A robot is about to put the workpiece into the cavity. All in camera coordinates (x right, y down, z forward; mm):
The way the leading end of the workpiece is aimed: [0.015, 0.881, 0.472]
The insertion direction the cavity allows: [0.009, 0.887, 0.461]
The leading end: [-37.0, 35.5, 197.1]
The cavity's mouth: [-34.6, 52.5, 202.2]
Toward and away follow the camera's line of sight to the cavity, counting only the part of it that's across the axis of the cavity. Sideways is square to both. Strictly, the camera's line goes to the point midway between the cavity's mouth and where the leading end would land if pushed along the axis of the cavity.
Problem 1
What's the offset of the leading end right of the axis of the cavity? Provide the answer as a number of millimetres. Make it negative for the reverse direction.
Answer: -1.4
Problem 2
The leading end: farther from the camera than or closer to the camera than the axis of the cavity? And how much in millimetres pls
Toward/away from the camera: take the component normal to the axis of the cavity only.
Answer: 3.7 mm farther
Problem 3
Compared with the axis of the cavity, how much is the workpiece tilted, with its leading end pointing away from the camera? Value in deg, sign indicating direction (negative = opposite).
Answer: +1
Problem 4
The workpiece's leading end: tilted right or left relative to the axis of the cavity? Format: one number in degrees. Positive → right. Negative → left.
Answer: +1
